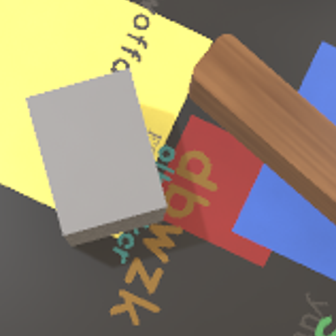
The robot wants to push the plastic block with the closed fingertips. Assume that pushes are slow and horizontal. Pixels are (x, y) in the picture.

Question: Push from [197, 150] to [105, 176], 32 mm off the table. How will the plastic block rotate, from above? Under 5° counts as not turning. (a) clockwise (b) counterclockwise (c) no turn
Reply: a
